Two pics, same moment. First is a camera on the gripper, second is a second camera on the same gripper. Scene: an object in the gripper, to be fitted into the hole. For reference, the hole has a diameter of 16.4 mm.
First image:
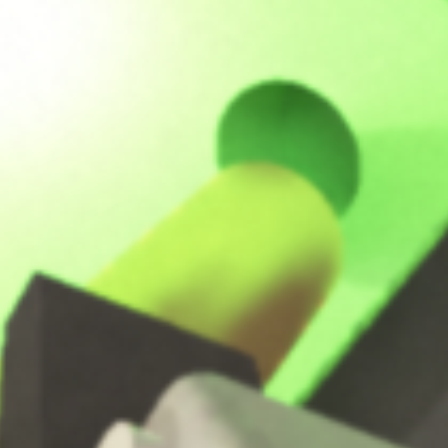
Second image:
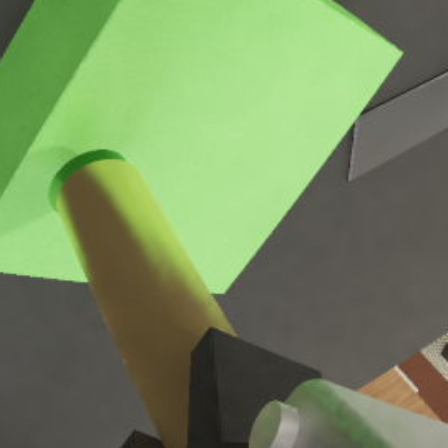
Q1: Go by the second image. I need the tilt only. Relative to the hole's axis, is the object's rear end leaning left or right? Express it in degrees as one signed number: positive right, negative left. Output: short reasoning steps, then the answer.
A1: Leading end at (97, 190)
30 mm back along its center line: (165, 322)
If it were straight, that would be at (182, 318)
The difference has a component of 16.0 px left
At about 6.87 px/mm, that's 16.0 / 6.87 = 2.3 mm
Its rear end leans asin(2.3 / 30) = 4° that way, so its leading end points right
So: -4

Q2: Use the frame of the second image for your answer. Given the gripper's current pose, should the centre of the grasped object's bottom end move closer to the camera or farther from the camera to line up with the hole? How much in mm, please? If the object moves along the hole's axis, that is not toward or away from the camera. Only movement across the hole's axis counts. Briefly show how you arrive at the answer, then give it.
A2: The second image: leading end at (97, 190), hole at (89, 184)
The first image: leading end at (269, 236), hole at (285, 156)
Let g be the gap along the axis, d the offset away from the second image's camera, and s the offset to the right in the second image
s ≈ 0.7 mm
In the second image it looks 1.5 mm out along the axis: 0.74 g + 0.67 d = 1.5
In the first image it looks 5.7 mm across the axis (down is positive): -0.96 d - 0.28 s = 5.7
Solving: g = 7.6 mm, d = -6.1 mm
So: farther, 6.1 mm

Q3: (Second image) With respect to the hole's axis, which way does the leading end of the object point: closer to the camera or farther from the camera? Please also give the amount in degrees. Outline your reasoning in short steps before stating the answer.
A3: If it were straight, the object would be seen about 48° from end-on
It's seen about 45° from end-on
Its rear end leans 48 - 45 = 3° closer to the camera, so its leading end points farther from the camera
So: farther, 3°
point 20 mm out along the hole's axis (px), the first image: (203, 207)
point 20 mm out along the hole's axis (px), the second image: (137, 259)
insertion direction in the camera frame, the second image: [-0.51, -0.51, 0.69]
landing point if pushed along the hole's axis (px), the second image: (80, 163)
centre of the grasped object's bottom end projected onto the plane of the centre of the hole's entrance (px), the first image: (297, 215)

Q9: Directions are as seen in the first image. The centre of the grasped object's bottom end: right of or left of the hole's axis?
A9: right
